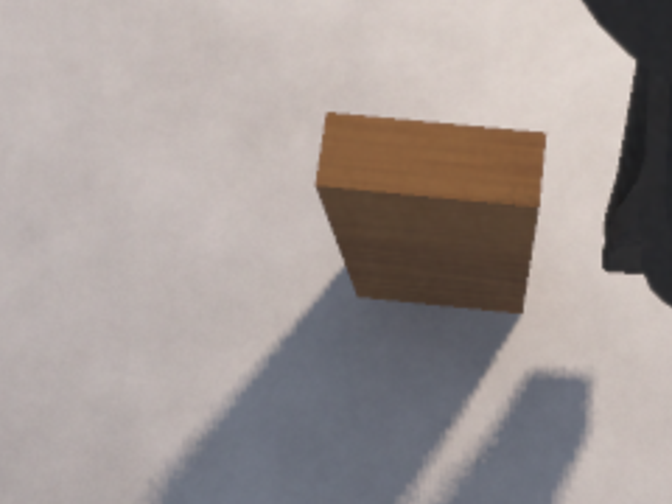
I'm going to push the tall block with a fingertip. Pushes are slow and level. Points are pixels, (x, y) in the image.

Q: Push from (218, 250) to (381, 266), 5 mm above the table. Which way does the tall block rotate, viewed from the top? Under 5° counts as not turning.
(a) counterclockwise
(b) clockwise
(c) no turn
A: c

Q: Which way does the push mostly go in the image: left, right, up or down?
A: right
